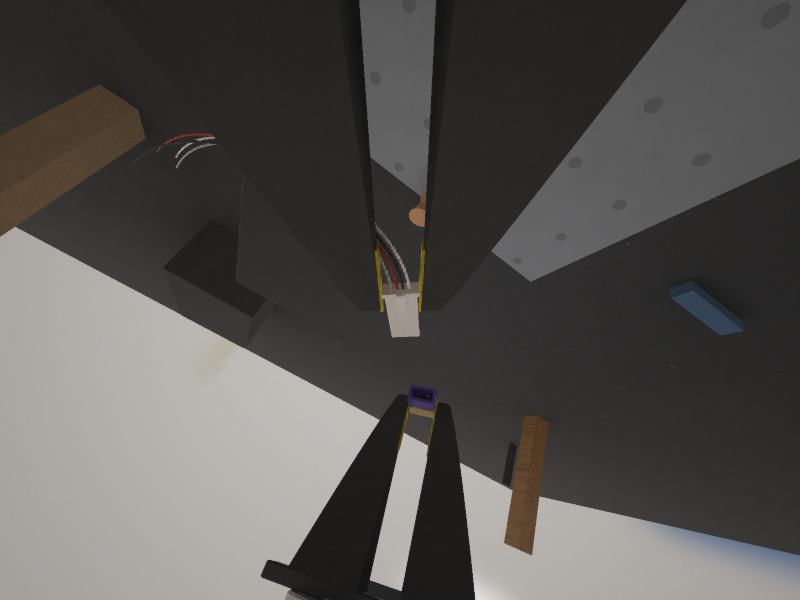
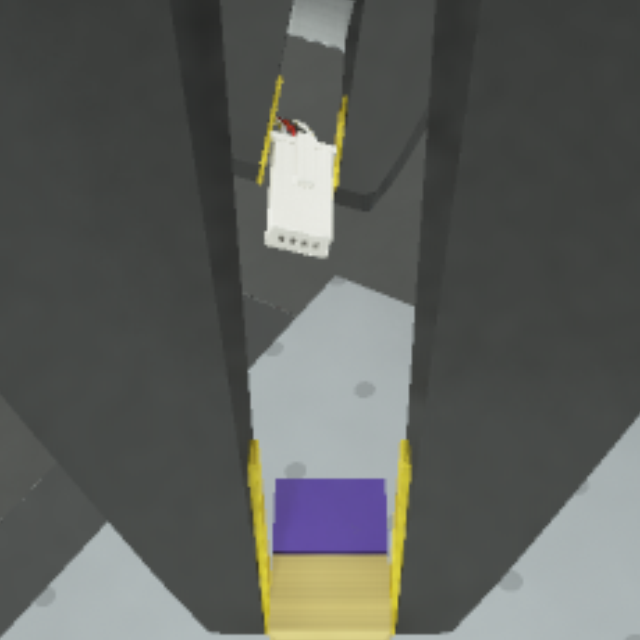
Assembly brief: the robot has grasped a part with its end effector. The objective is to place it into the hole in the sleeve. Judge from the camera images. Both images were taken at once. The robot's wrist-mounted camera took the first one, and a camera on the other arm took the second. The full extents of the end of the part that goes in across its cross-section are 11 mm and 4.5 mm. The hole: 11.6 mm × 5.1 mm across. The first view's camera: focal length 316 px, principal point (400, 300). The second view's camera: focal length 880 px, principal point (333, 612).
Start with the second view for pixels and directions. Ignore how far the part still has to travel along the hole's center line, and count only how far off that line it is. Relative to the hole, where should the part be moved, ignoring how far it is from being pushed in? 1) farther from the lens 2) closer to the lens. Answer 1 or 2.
2
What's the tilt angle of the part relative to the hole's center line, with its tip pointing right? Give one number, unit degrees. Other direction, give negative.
0
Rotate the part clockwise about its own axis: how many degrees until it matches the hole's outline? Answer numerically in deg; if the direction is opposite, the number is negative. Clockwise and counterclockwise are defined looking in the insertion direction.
+14
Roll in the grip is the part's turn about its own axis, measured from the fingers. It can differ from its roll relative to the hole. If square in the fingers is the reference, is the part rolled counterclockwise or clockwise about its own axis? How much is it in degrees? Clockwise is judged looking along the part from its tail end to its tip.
0°
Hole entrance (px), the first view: (422, 393)
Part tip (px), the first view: (405, 332)
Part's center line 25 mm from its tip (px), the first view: (400, 292)
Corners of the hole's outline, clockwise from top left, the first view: (412, 387), (433, 391), (431, 400), (410, 396)
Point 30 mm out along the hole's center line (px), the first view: (420, 369)
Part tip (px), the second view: (298, 242)
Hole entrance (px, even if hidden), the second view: (330, 497)
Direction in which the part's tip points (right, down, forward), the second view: [0.00, 0.85, -0.53]
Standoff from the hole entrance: 57.6 mm
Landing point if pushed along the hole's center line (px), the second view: (290, 504)
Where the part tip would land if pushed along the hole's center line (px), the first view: (412, 389)
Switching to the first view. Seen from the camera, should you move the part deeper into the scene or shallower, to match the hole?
Shallower
